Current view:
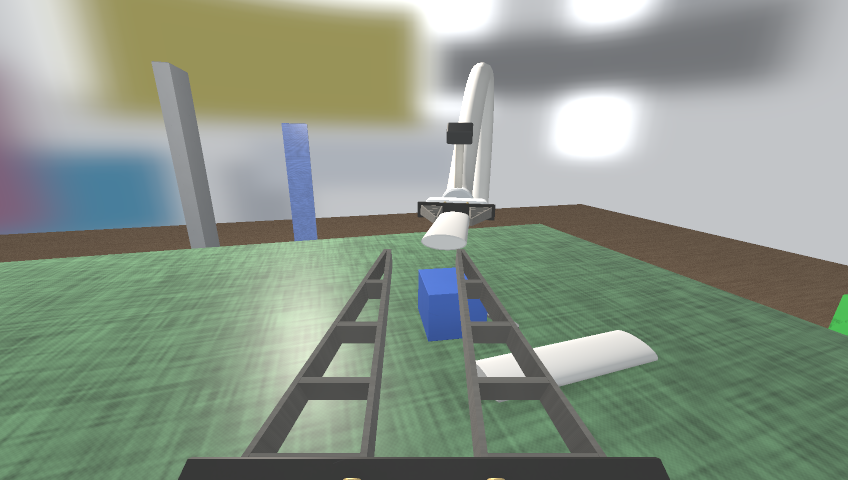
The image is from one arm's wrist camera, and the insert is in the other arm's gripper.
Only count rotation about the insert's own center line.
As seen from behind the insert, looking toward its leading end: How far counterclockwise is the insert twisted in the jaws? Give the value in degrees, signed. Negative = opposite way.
0
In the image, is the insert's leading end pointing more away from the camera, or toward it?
toward
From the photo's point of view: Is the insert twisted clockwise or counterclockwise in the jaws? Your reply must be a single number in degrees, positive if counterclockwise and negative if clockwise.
0
